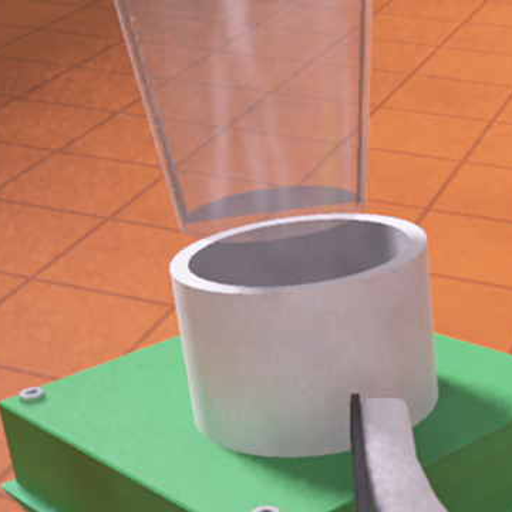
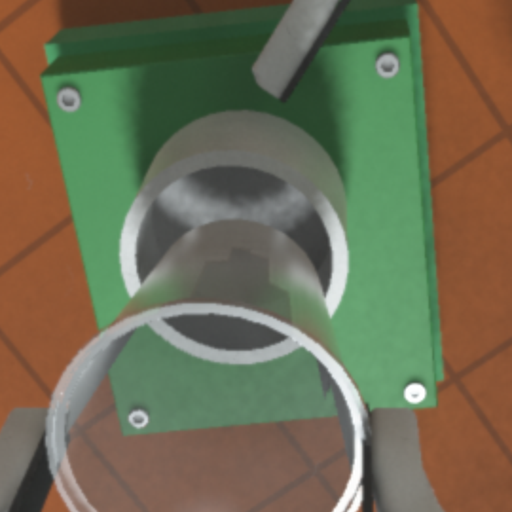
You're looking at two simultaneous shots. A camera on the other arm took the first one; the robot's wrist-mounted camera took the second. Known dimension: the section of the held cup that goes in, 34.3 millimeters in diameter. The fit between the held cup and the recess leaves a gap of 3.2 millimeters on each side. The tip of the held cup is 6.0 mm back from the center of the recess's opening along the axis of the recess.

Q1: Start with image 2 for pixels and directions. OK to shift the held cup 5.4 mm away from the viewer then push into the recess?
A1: Not yet. That move goes the wrong way. Move the held cup 5.4 mm toward the viewer. Then slide it straight in.
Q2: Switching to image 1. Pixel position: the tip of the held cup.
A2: (273, 214)
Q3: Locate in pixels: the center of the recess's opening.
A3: (298, 250)
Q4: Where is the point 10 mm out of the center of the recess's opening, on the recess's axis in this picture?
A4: (291, 196)
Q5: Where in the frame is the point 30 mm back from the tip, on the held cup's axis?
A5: (251, 44)
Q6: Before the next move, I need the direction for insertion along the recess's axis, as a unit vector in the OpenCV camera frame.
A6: [0.11, 0.91, 0.41]
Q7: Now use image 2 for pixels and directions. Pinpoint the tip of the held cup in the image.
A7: (237, 299)
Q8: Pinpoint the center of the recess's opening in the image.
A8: (234, 262)
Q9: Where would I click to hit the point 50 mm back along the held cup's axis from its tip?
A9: (215, 420)
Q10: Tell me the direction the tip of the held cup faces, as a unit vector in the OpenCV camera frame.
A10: [-0.01, -0.49, 0.87]
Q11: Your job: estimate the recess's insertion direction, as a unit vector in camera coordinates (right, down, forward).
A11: [0.00, -0.49, 0.87]
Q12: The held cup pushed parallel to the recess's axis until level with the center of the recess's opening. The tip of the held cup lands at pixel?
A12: (240, 288)
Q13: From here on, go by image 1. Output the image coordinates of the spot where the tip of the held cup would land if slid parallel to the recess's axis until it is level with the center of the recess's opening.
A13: (277, 245)
